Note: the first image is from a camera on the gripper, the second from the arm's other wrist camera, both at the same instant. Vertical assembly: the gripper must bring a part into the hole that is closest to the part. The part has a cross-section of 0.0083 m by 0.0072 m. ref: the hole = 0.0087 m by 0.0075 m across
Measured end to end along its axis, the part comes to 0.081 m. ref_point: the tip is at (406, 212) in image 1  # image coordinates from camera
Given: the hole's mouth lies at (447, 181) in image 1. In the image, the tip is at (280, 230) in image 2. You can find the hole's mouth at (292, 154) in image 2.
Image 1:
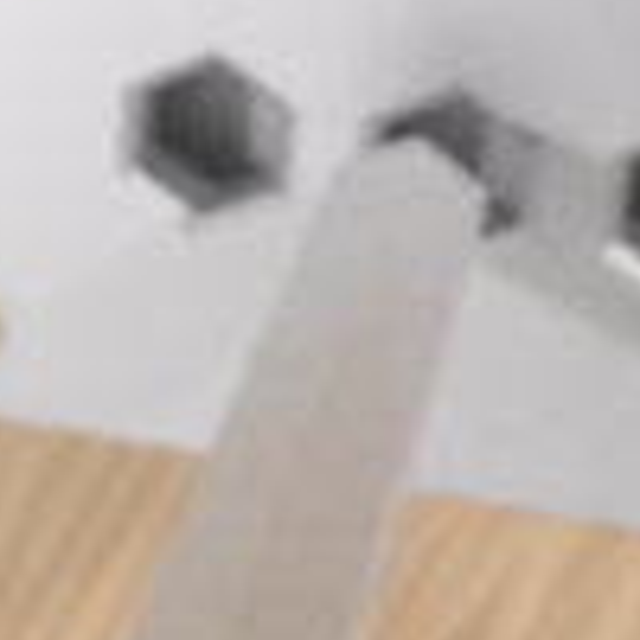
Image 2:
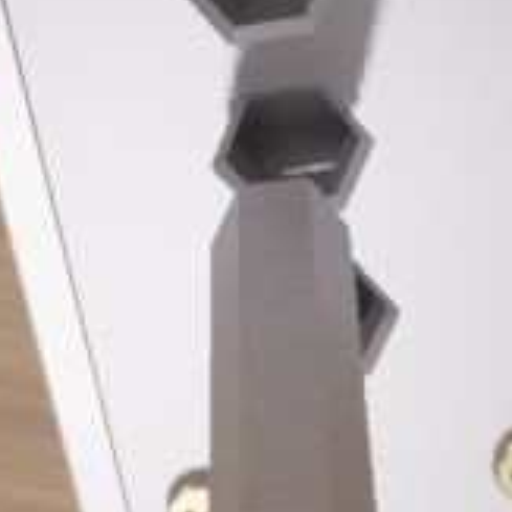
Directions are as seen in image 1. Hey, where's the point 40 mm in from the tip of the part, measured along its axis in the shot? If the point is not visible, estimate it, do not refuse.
(260, 605)
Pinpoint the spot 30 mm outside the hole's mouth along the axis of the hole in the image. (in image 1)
(361, 422)
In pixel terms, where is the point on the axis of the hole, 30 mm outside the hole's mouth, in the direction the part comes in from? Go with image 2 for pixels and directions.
(295, 409)
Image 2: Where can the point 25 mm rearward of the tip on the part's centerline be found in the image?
(289, 459)
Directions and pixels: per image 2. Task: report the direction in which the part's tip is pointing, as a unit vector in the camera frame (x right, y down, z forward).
[0.04, -0.57, 0.82]
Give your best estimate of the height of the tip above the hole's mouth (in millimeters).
7.8 mm
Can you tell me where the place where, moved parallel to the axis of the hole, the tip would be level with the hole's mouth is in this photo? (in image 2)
(279, 173)
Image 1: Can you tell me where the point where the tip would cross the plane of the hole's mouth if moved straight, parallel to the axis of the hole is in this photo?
(426, 159)
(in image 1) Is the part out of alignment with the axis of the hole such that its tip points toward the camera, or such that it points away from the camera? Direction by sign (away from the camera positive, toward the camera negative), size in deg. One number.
-1.0
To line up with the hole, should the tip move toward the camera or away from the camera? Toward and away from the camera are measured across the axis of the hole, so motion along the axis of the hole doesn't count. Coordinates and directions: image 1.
away
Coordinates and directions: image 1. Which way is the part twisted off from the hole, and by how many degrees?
Clockwise, 2.8°
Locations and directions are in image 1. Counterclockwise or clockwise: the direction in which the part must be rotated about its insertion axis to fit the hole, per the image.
counterclockwise
